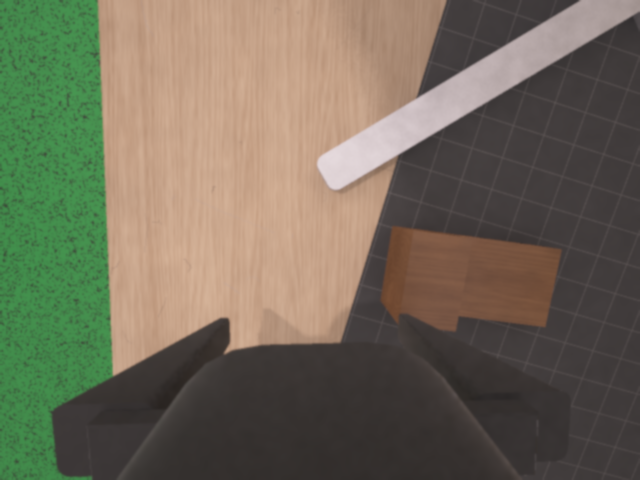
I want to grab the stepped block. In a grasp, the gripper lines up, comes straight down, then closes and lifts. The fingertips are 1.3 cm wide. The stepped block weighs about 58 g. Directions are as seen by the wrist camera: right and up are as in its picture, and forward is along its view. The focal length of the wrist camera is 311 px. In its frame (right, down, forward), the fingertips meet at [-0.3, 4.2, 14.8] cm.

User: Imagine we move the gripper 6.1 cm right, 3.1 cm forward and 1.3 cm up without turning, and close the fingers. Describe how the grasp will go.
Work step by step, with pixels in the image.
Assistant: Open fingertips: [351, 291] and [489, 288]
Their height above the table: 1.7 cm
Way in: clear.
The fingers overlap it by 2.4 cm from their tips.
Width at the pads: 3.0 cm
Once gripped, the pads press on it about 5° from head-on.
Weight: about 58 g
Center of mass: [451, 275], 2.3 cm horizontally from the middle of where it's gripped
The pads can hold that.
Answer: It's held firmly, and lifts cleanly.
